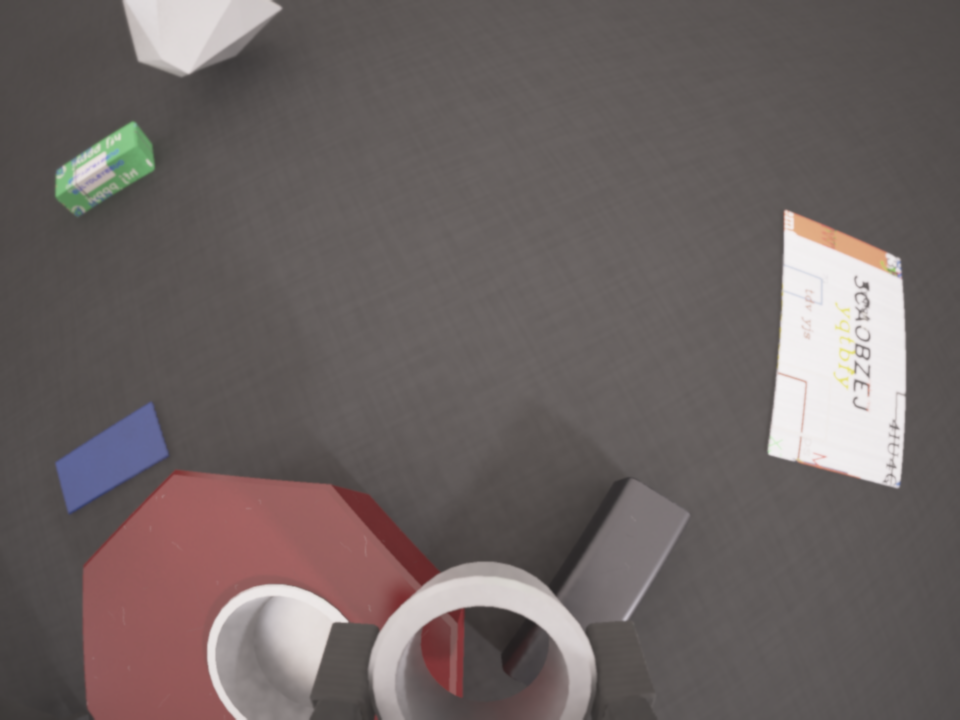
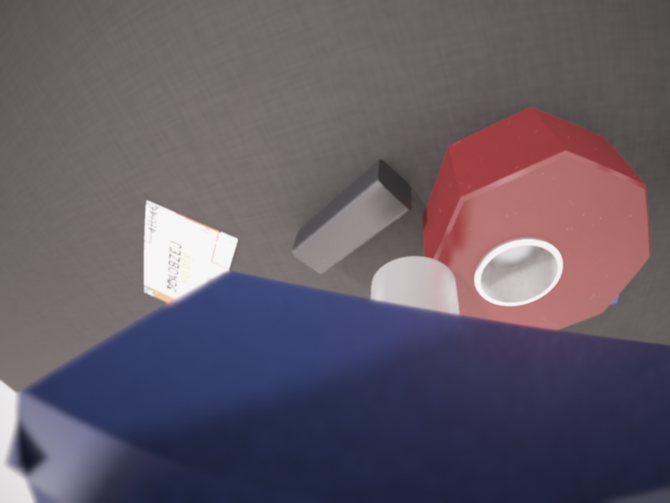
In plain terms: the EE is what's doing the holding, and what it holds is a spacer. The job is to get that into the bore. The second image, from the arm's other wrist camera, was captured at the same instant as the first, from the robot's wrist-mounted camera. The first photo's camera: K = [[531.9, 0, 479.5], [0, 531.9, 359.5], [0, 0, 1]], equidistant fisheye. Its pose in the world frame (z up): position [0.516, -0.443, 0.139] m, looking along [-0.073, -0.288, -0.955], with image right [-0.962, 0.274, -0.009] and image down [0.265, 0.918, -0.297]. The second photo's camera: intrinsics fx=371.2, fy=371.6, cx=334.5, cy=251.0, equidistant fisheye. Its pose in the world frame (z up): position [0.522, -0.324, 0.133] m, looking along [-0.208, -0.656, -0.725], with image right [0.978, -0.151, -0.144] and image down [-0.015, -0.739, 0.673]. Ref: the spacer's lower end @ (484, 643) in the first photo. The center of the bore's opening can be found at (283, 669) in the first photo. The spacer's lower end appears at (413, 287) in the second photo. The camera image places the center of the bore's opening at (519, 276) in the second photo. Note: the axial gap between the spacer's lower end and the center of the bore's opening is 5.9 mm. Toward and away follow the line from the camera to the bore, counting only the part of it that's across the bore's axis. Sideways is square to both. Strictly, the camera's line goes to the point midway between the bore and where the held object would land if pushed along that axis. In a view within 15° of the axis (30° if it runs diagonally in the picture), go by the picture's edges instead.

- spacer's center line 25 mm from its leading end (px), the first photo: (481, 685)
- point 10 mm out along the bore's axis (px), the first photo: (263, 682)
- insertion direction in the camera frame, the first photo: [0.01, 0.30, 0.95]
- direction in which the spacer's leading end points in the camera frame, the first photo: [0.02, 0.30, 0.95]
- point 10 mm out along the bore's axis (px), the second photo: (525, 296)
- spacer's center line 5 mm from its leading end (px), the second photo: (413, 297)
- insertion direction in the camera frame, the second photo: [0.14, -0.67, 0.73]
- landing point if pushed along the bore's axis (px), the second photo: (413, 275)
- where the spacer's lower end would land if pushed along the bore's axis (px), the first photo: (484, 636)
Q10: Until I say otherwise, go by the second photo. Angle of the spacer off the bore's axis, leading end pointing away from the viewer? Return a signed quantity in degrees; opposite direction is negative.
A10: 0
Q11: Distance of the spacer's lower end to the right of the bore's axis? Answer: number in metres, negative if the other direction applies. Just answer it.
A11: -0.0390
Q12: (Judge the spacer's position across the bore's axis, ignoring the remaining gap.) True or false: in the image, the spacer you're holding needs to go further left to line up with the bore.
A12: False
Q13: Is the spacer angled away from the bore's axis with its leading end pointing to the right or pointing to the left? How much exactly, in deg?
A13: left, 1 degree
